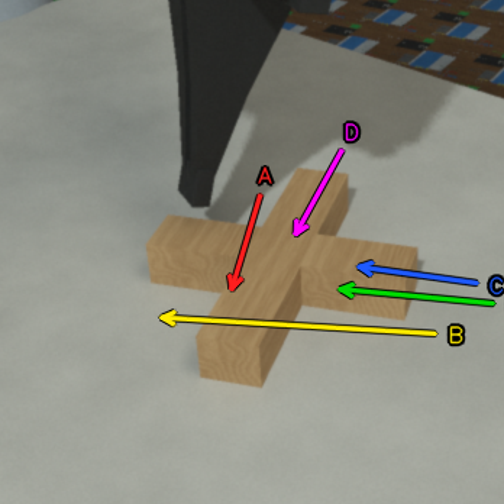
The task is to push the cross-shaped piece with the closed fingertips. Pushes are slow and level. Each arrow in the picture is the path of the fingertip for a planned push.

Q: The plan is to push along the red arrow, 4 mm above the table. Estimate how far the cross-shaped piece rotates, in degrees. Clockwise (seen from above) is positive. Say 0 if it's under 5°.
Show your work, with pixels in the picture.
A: The push goes from (260, 195) to (232, 288).
In the picture, it goes mostly down.
The center of mass is at (281, 265). Projected to the push's height, it's at (282, 275).
The push's line passes left of the center of mass.
Pushing down, left of the center of mass, turns it counterclockwise.
Answer: -25
